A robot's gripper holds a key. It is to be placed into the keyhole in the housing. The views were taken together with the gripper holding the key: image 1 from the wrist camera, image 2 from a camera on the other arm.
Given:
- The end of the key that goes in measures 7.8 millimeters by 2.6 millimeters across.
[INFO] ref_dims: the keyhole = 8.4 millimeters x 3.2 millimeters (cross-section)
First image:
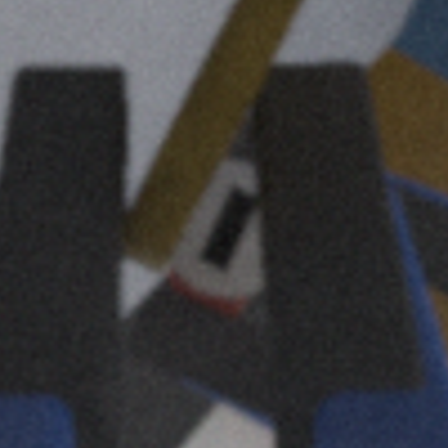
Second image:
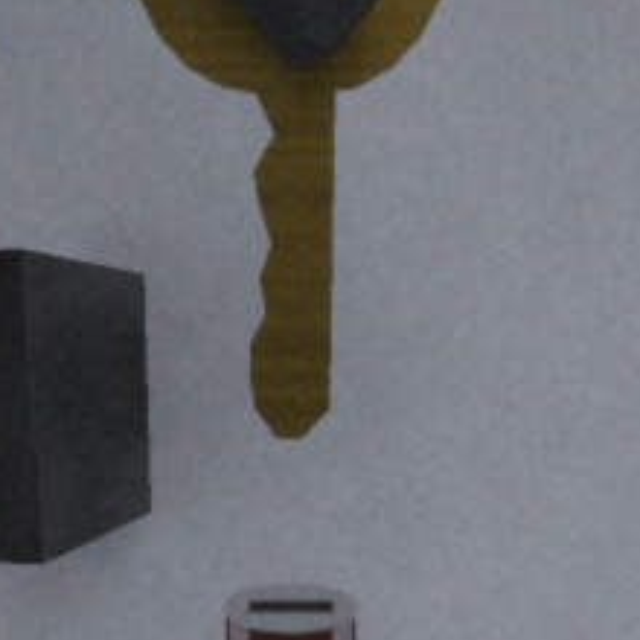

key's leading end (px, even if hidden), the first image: (192, 184)
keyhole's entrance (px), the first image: (229, 228)
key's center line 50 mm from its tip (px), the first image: (236, 66)
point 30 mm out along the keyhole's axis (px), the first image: (236, 175)
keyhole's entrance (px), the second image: (290, 606)
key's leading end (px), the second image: (289, 435)
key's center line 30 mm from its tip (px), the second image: (290, 95)
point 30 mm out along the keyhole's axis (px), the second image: (290, 295)
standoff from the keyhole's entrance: 0.016 m
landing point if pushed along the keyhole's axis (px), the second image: (289, 592)
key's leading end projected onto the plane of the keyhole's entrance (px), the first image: (192, 212)
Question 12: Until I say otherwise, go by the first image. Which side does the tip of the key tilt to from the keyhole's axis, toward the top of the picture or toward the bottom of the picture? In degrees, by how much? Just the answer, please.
up, 1.4 deg
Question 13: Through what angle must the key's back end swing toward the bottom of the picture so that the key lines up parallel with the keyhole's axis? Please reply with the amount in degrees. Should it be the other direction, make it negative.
-1.4
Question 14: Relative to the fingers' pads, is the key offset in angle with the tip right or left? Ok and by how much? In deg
left, 3.3 deg
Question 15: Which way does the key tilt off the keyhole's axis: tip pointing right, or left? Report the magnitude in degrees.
left, 3.2 deg
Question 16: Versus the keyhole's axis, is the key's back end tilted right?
yes
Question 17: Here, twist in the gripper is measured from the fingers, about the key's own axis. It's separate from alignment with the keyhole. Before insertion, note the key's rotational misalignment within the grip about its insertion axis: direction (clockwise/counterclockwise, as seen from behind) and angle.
Clockwise, 28.0°
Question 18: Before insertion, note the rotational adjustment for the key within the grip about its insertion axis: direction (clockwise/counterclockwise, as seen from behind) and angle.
Counterclockwise, 28.0°
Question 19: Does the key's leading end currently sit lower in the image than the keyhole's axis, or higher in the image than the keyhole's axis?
higher
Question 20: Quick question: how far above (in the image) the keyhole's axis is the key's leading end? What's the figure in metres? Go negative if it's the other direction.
0.002
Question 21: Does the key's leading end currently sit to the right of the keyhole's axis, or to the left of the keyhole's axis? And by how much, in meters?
left, 0.004 m
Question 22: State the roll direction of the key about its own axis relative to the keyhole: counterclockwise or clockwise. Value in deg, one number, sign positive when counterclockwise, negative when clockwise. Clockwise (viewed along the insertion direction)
-2.6
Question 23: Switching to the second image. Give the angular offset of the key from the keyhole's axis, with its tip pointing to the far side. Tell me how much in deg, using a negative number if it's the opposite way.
3.5
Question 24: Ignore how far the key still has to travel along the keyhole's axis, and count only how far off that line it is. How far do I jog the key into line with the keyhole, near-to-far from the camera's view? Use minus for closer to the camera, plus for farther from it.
-4 mm
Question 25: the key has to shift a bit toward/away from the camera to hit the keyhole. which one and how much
toward, 4 mm
